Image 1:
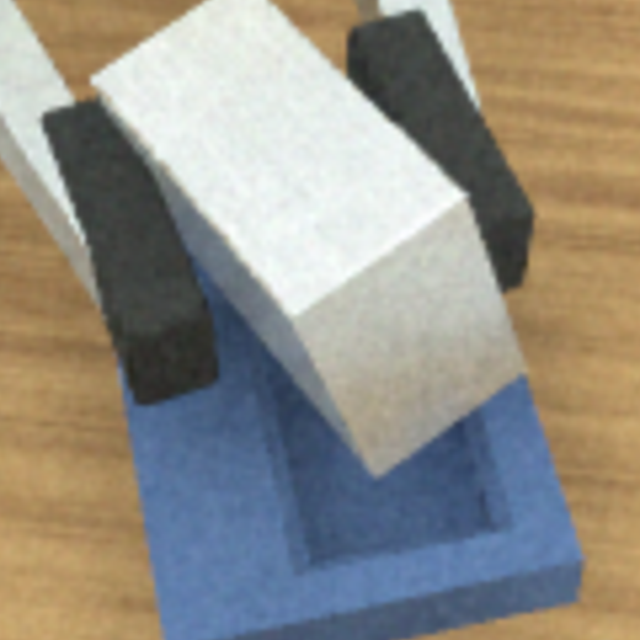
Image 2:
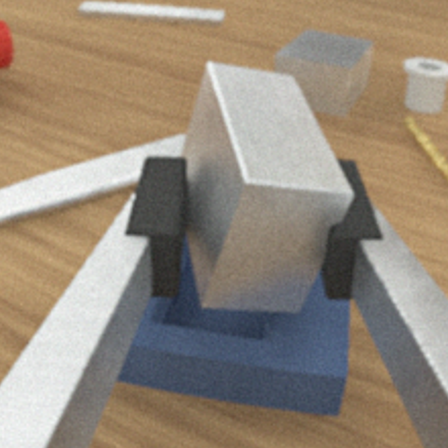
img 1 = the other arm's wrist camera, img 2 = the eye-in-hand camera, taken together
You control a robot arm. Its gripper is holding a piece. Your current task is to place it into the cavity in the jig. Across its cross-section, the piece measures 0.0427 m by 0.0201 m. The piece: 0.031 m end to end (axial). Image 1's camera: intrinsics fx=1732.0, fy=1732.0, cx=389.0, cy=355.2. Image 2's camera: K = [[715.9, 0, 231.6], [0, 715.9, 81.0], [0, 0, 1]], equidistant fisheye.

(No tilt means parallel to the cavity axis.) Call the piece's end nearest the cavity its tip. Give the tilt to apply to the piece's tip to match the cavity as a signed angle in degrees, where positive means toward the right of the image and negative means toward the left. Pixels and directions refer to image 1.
-13°

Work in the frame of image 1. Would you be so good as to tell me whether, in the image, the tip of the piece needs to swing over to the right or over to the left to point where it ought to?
It needs to swing 13° over to the left.

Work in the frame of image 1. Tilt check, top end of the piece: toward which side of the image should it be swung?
Right

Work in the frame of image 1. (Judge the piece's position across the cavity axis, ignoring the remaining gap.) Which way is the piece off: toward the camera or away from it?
Away from the camera, 3.1 mm.

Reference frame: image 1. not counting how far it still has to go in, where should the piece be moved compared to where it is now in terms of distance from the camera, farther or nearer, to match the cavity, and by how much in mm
nearer, 3.1 mm

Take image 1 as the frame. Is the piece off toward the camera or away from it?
away

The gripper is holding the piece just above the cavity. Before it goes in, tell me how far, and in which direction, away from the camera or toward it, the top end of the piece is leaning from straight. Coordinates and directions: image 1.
2 degrees, away from the camera

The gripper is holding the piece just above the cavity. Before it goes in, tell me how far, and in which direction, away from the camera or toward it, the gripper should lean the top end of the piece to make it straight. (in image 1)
2 degrees, toward the camera

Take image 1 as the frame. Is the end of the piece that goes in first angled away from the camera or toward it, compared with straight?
toward

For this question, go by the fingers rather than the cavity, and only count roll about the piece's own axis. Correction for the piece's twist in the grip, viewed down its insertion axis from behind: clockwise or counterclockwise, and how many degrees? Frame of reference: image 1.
Clockwise 11°

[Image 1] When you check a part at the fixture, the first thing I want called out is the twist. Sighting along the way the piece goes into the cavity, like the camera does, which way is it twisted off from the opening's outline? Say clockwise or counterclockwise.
counterclockwise

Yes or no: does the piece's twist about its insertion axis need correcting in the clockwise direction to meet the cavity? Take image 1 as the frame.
Yes
